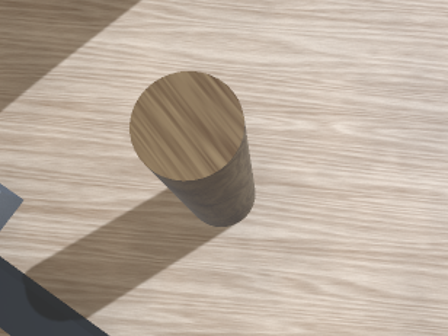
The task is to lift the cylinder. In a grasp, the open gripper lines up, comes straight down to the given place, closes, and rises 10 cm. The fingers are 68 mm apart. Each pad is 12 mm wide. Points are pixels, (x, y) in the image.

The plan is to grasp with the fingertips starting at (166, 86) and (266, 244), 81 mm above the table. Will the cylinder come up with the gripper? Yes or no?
Yes
